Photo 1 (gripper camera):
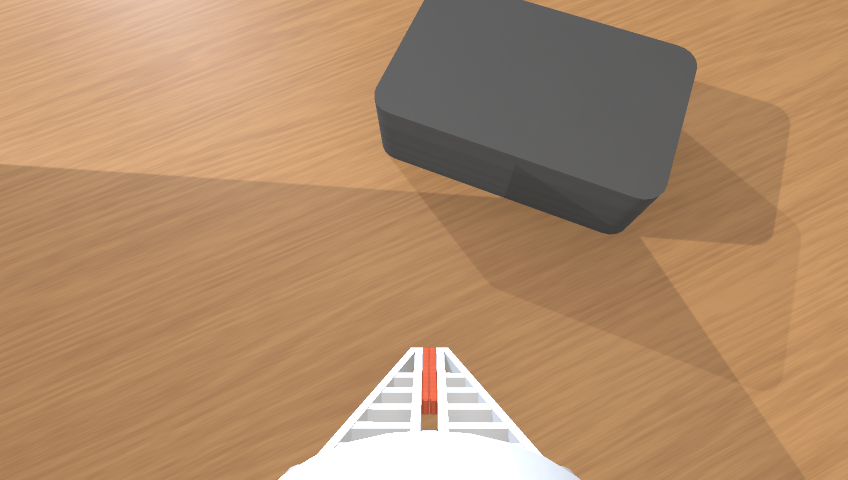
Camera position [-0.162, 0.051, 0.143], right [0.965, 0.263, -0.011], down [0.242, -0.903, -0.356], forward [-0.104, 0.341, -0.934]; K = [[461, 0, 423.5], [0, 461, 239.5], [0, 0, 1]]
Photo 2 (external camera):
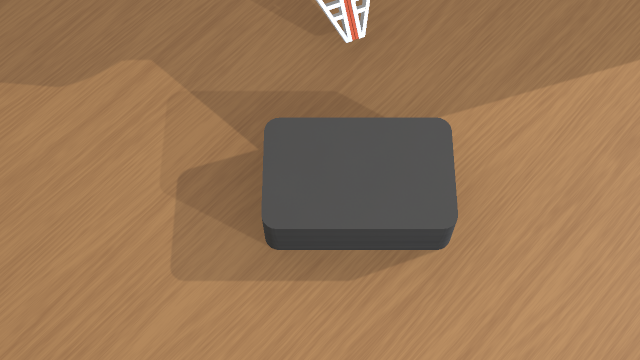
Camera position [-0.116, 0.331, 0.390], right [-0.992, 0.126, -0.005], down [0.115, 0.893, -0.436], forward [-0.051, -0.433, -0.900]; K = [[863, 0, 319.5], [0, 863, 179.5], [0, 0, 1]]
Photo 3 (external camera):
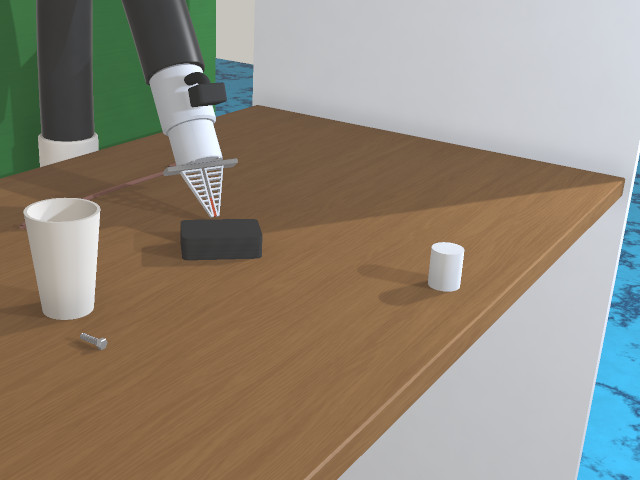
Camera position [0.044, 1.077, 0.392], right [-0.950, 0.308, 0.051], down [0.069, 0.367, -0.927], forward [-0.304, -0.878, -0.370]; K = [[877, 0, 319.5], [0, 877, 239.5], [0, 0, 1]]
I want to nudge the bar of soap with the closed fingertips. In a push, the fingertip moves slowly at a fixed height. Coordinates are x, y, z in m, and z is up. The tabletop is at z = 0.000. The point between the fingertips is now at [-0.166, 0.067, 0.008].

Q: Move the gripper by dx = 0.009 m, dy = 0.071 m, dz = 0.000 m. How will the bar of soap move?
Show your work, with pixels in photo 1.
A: The push goes from [429, 354] to [509, 153].
In photo 1, it goes mostly up.
The center of mass is at [528, 104]. Projected to the push's height, it's at [525, 115].
The push's line passes through the center of mass.
Pushing up, through the center of mass, slides it with almost no turn.
Answer: It slides along with almost no turn.

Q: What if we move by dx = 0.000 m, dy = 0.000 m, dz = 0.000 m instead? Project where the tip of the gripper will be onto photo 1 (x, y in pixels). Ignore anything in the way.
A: [429, 354]

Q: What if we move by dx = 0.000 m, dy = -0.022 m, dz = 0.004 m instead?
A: [407, 436]

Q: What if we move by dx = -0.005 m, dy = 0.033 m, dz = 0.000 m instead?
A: [440, 245]
